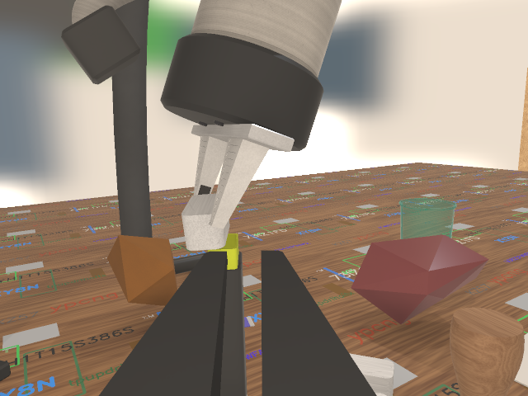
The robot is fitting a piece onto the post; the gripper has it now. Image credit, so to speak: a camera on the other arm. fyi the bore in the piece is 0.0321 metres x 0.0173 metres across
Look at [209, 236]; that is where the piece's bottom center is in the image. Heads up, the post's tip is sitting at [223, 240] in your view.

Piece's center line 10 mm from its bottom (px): [207, 219]
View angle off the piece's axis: 67.6 degrees
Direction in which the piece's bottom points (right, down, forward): [0.08, 0.95, 0.31]
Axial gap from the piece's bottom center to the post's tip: 0.0027 m
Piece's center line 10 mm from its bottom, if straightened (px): [208, 219]
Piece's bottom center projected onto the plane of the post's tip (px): [209, 241]
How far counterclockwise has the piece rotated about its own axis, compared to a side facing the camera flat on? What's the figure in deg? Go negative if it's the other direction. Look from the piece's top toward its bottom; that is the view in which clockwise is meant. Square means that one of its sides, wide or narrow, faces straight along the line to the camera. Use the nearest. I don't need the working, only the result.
-10.8
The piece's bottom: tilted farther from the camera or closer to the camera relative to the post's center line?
Farther
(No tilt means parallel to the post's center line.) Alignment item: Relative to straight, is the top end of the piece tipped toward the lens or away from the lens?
The top end is tipped 6.9° toward the lens.
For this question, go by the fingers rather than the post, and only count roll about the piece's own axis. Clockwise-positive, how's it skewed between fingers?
+22.8°
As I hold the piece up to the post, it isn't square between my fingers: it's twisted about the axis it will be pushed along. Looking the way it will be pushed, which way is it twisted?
Clockwise
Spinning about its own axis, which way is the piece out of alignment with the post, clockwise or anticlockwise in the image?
It's out clockwise.
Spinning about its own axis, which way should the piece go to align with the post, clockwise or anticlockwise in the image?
It should go anticlockwise.
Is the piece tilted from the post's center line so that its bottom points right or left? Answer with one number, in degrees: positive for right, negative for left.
4.0
